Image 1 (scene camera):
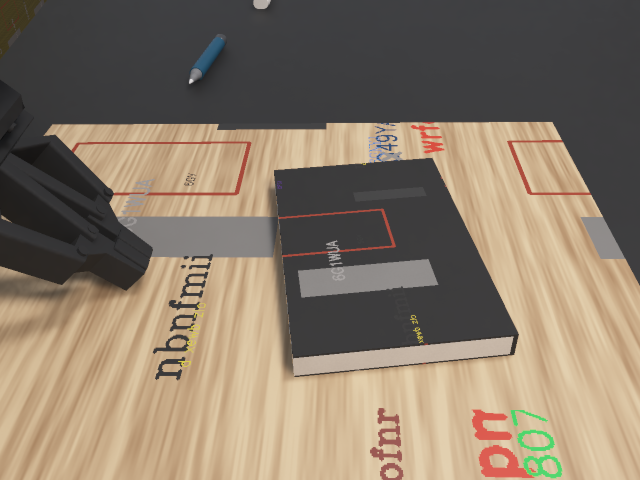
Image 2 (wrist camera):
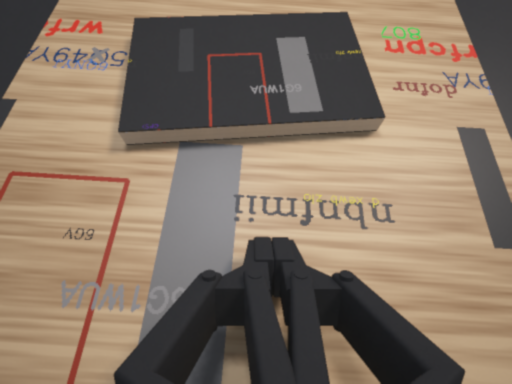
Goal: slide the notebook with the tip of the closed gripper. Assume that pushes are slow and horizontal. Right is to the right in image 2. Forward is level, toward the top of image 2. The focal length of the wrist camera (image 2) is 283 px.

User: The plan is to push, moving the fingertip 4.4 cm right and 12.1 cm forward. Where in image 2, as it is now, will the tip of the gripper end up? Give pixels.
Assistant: (335, 62)

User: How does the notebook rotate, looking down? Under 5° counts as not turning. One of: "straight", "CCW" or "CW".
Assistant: CCW
